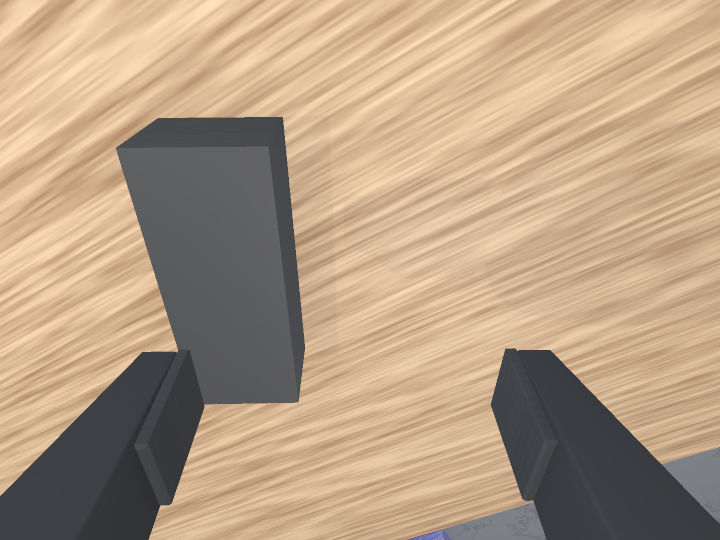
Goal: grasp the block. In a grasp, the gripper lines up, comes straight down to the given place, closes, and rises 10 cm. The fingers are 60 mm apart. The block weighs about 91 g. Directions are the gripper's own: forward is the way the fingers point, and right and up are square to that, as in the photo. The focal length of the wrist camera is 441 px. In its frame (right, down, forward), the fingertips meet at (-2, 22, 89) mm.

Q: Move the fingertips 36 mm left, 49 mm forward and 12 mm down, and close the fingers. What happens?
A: It's held firmly, and lifts cleanly.

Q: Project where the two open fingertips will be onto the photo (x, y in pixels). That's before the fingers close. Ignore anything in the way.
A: (134, 286) and (330, 286)

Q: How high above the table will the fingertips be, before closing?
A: 25 mm

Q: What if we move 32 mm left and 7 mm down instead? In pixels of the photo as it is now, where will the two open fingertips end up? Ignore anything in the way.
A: (49, 401) and (341, 399)

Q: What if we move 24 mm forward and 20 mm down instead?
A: (237, 363) and (458, 362)
